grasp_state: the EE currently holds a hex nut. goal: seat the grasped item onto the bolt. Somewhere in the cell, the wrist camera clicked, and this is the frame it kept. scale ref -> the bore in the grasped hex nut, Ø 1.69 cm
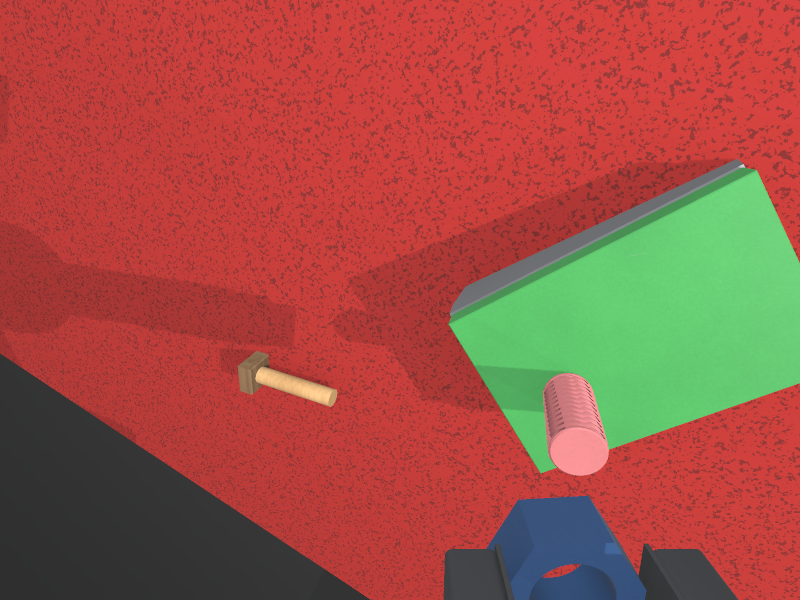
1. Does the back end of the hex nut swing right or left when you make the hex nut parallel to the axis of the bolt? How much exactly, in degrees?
left, 13°
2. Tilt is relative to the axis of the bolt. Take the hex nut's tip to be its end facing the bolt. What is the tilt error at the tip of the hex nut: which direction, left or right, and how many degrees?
Left, 13°
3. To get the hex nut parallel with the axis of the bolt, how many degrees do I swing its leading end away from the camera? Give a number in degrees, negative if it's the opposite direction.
-1
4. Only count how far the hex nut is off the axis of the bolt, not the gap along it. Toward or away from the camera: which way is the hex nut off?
Away from the camera
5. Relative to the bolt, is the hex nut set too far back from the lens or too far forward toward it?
Too far back from the lens, 2.1 mm.
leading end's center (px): (551, 546)
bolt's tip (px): (578, 452)
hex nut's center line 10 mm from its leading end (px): (566, 584)
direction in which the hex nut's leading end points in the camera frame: [0.00, -0.27, 0.96]
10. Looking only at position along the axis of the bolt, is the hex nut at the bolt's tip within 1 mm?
no
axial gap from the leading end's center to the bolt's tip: 30.2 mm
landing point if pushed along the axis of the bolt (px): (545, 460)
